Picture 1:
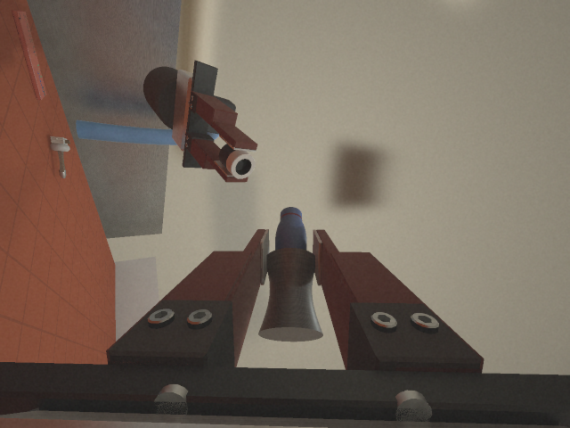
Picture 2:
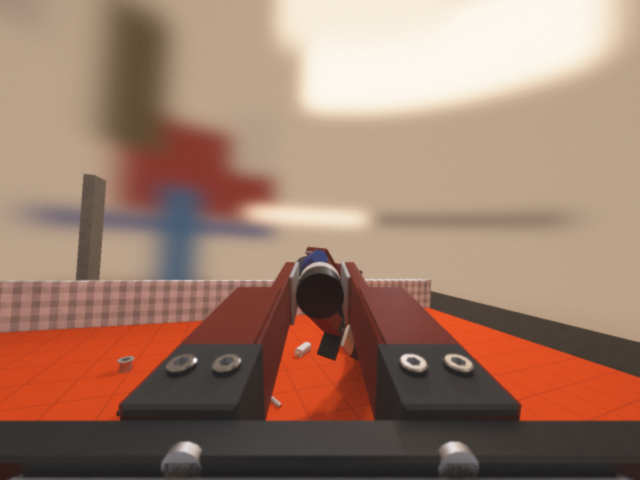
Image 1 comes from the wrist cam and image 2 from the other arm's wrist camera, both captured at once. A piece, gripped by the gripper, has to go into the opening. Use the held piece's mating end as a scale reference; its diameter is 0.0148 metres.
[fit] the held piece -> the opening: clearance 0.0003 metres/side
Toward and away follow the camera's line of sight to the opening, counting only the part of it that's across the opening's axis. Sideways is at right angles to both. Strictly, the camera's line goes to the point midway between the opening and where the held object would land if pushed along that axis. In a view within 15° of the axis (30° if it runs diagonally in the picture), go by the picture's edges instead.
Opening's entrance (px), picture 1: [243, 167]
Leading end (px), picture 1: [291, 213]
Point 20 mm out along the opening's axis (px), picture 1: [255, 178]
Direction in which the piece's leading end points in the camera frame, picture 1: [0.02, -0.77, 0.64]
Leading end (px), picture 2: [319, 257]
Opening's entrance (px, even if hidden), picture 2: [319, 281]
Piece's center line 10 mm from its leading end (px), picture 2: [316, 261]
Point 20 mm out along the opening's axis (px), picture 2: [319, 272]
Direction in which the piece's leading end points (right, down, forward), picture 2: [0.30, -0.41, -0.86]
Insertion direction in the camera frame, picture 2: [0.00, 0.14, -0.99]
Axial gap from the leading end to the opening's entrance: 67.6 mm
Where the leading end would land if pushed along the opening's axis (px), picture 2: [319, 281]
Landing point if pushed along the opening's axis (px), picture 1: [243, 167]
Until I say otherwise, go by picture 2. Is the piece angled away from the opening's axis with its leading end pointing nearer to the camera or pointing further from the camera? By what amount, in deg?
Nearer, 33.3°
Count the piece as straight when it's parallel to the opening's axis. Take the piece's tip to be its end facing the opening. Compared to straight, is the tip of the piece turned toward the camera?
Yes
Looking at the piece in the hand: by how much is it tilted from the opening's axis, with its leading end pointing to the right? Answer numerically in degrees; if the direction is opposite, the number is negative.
17.6
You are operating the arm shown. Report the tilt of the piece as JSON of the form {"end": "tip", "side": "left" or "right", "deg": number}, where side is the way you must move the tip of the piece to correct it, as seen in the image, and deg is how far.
{"end": "tip", "side": "left", "deg": 17.6}
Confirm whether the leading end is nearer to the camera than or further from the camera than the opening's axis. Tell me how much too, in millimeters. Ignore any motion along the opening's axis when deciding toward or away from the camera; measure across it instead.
0.0 mm
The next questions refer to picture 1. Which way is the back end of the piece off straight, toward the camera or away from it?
Toward the camera, by 17.7°.
